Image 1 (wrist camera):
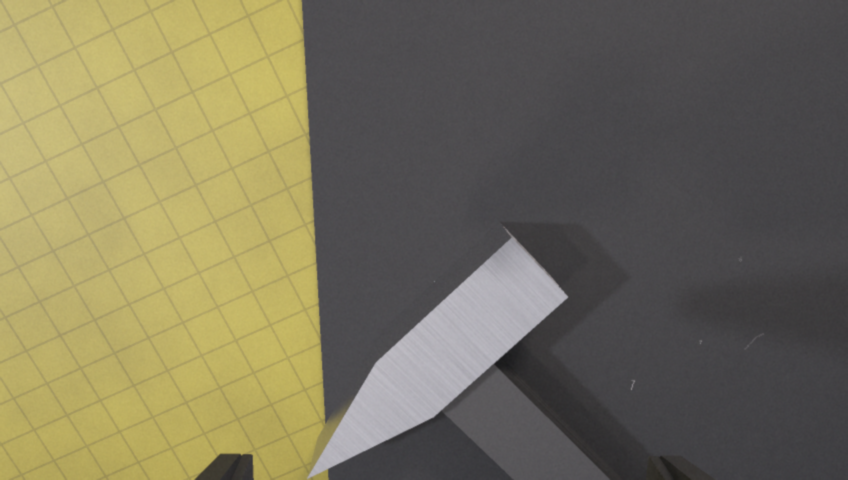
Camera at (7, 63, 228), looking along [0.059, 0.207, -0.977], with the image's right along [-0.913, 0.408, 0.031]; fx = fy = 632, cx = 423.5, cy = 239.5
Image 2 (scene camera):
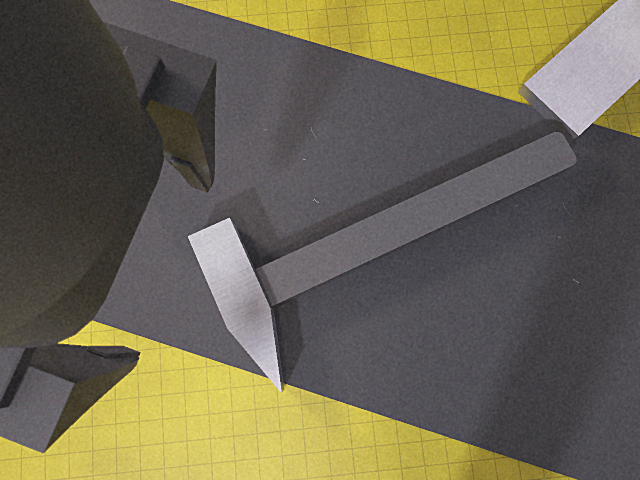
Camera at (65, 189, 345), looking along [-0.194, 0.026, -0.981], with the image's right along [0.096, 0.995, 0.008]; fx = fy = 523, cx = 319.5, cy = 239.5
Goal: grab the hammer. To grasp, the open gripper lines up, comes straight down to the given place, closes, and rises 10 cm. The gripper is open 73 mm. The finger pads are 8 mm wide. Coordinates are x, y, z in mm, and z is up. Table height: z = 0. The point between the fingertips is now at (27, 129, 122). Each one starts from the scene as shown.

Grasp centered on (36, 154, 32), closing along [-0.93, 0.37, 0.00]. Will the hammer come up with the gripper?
No

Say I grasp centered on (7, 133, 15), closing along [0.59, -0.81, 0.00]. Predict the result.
It swings in the fingers, since they grip too far from its center of mass.
